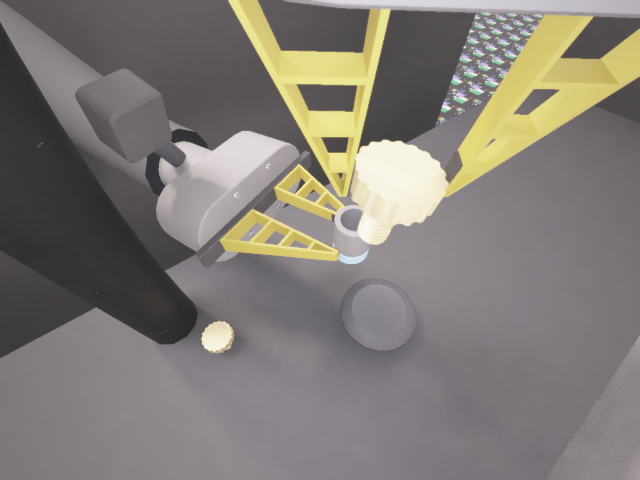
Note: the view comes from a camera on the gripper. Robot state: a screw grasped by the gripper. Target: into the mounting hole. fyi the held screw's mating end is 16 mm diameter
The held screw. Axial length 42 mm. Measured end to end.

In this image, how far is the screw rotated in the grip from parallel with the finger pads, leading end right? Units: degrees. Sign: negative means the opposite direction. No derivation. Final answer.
-5
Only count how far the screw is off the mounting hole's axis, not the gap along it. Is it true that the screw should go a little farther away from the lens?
Yes
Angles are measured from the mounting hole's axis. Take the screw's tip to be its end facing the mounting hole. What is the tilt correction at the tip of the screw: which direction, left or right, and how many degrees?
Right, 7°
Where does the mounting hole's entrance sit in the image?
(355,219)
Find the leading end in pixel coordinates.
(372,232)
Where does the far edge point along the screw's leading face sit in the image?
(373,222)
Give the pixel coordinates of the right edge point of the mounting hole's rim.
(369,222)
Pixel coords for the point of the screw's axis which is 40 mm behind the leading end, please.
(399,174)
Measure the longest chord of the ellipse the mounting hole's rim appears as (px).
30 px
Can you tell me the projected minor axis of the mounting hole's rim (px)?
23 px
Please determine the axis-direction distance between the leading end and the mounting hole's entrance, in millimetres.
9.3 mm
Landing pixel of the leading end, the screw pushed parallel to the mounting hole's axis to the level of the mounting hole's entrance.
(369,242)
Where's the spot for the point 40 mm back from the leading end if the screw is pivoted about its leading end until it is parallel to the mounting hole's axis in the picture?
(387,173)
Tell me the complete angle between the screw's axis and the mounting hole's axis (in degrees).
7 degrees
